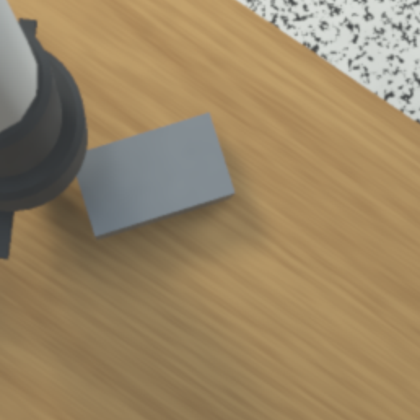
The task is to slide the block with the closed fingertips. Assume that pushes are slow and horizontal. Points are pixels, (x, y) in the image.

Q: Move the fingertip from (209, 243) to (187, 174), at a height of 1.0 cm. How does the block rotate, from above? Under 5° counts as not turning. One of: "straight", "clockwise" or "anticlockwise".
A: anticlockwise
